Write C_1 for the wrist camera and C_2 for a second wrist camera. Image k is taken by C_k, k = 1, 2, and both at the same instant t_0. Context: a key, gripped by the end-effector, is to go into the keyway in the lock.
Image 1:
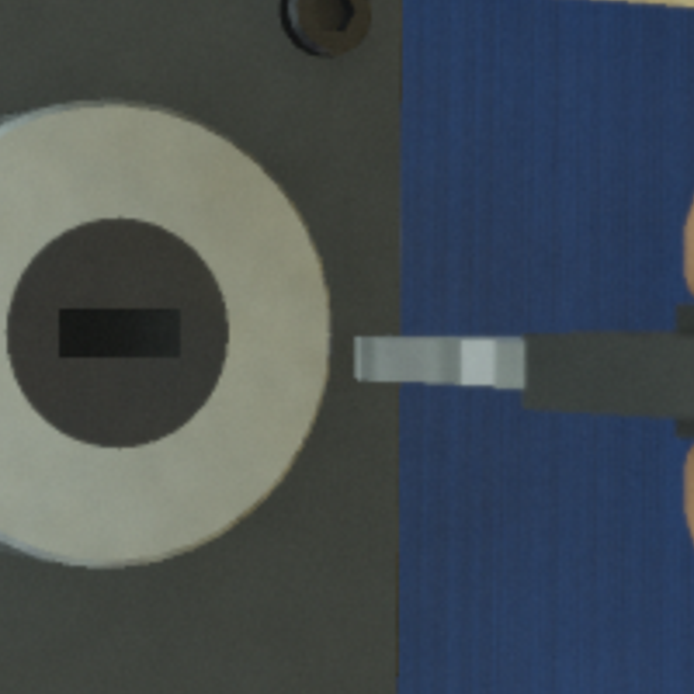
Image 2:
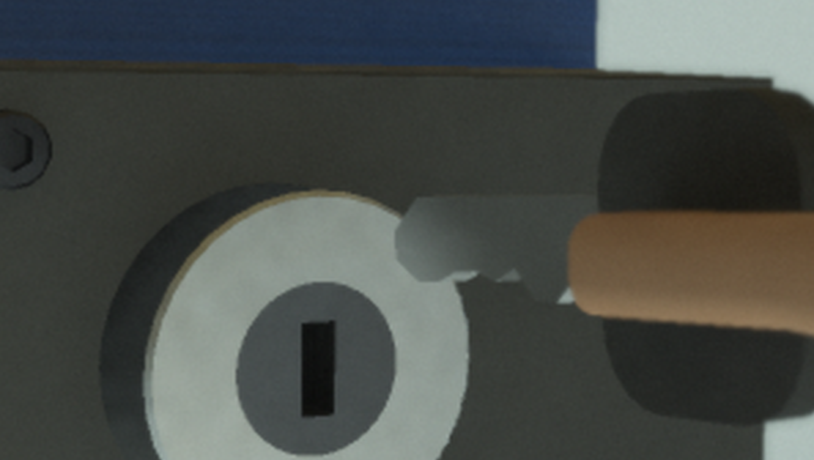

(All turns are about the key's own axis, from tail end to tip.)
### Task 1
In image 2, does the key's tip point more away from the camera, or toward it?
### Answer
Away
